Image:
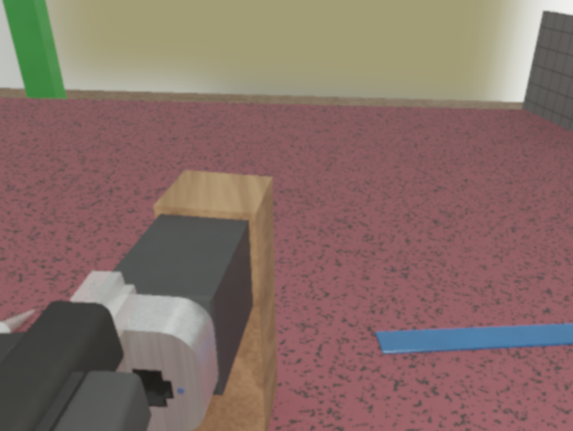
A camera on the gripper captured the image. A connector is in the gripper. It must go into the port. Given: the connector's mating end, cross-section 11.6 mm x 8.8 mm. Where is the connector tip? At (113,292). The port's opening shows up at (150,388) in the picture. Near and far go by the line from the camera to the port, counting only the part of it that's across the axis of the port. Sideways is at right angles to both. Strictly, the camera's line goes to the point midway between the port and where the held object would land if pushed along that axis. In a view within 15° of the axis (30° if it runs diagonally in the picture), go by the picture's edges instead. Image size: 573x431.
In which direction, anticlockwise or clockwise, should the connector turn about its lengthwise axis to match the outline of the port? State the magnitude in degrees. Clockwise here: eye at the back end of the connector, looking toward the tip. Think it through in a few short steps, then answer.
Across its tip, its midline runs from (94,291) to (132,293)
Matched to the port, that would run from (94,291) to (132,294)
So it's rolled about 2° anticlockwise
Final answer: clockwise, 2 degrees
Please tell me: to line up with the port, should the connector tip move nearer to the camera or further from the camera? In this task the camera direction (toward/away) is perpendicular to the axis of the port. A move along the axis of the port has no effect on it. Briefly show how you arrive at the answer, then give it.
Tip at (113,292), port at (150,388)
Gap along the axis ≈ 6.7 mm
Pushed straight in, it lands at (123,279)
Its miss has a component of 82.2 px nearer to the camera
Scale that way ≈ 3.03 px/mm
Offset = 82.2 / 3.03 = 27.1 mm
Final answer: further
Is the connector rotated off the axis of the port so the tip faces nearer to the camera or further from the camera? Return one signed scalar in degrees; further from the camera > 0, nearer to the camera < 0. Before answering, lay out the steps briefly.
If it were straight, the connector would be seen about 36° from end-on
It's seen about 41° from end-on
Its back end leans 41 - 36 = 5° further from the camera, so its tip points nearer to the camera
Final answer: -5
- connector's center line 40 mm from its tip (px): (32,412)
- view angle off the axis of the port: 42 degrees
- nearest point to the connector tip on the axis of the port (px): (142,403)
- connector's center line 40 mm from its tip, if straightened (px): (31,398)
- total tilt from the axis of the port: 5 degrees
